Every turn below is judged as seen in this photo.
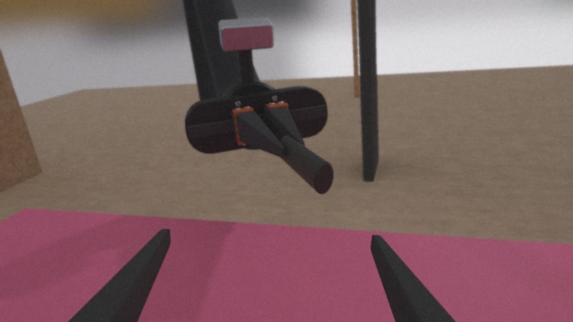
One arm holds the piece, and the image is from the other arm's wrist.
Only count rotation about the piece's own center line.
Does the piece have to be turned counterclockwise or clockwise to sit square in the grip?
counterclockwise
